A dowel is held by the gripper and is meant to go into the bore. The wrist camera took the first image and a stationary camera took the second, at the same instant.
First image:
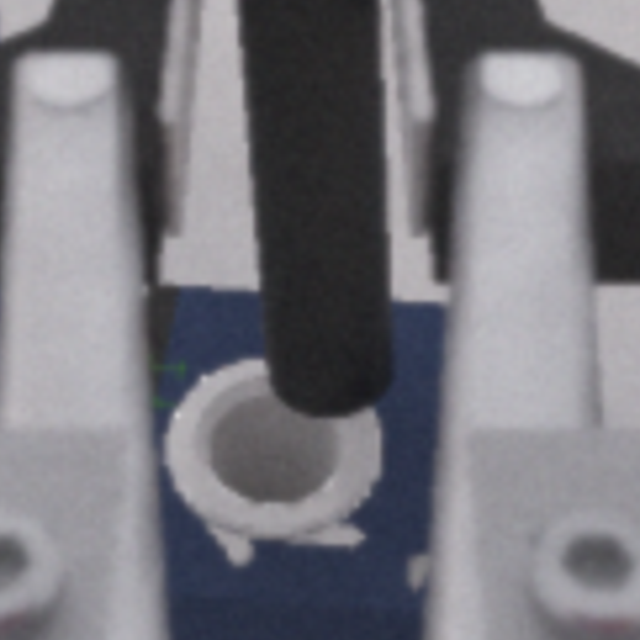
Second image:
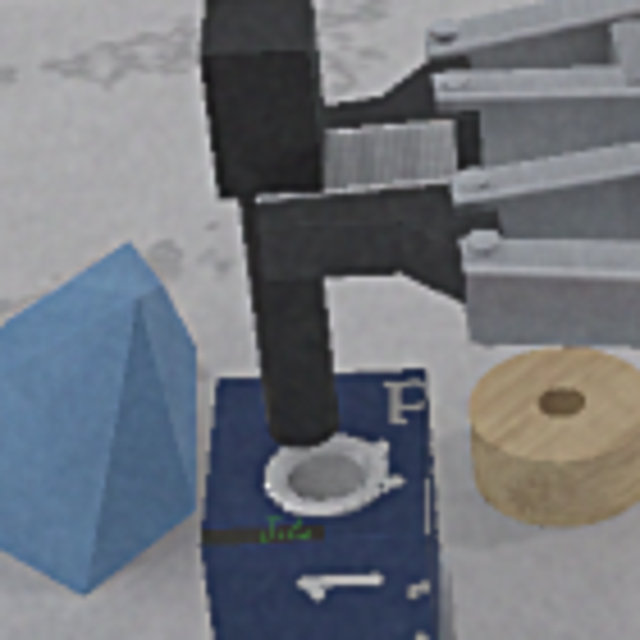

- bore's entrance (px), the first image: (274, 437)
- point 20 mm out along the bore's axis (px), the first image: (272, 265)
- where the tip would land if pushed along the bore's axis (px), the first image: (329, 413)
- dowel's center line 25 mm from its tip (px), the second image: (288, 296)
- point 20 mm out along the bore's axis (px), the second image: (314, 366)
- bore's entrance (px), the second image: (325, 471)
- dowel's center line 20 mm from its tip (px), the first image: (319, 189)
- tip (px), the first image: (330, 367)
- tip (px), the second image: (303, 424)
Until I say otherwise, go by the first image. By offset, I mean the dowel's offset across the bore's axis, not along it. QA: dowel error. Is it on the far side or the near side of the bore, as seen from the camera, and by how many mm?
Far side, 3 mm
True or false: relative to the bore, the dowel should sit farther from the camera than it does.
False
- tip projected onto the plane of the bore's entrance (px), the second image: (307, 453)
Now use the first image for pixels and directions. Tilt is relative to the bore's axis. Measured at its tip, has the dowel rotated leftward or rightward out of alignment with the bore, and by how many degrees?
Rightward, 3°
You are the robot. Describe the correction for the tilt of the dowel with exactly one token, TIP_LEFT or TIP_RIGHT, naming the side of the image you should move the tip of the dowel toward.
TIP_LEFT
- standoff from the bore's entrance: 6 mm
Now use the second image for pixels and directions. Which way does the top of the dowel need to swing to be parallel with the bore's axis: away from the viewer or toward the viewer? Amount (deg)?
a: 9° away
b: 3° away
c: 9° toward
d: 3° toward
b
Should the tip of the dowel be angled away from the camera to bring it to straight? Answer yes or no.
no
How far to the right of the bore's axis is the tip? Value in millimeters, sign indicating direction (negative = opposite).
-3
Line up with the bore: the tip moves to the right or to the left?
right
